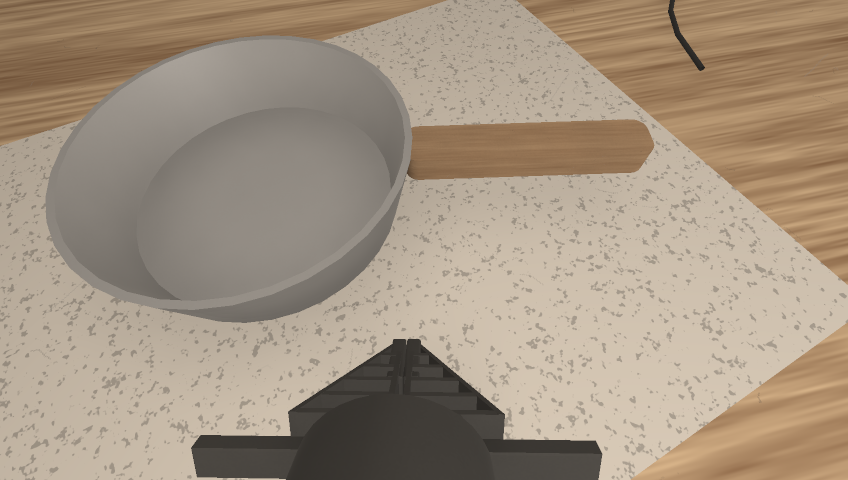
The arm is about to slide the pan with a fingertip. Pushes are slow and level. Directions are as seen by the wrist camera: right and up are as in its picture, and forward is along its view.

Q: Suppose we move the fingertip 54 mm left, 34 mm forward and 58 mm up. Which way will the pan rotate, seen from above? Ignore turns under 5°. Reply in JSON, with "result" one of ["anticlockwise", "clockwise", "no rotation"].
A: {"result": "no rotation"}

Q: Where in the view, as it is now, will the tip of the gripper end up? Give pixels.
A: (304, 222)

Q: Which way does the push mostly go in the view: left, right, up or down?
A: up

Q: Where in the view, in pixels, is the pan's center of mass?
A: (274, 181)
